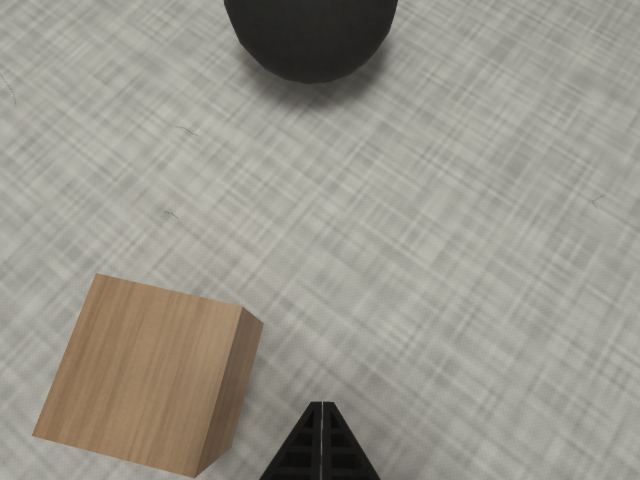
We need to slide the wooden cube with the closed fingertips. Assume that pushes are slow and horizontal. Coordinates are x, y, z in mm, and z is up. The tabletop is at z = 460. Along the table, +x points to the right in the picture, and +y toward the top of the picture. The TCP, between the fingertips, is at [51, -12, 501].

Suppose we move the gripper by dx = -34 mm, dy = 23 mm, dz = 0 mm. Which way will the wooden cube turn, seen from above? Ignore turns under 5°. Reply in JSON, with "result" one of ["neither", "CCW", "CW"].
{"result": "CCW"}
